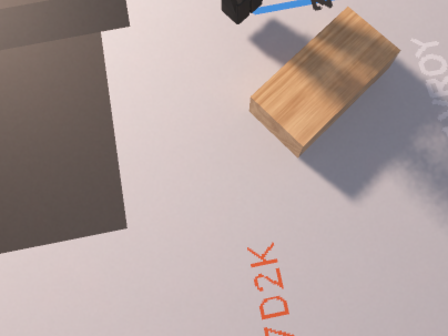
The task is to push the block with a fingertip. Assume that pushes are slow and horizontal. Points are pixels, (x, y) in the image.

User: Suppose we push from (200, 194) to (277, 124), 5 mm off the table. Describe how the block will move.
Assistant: It slides along with almost no turn.
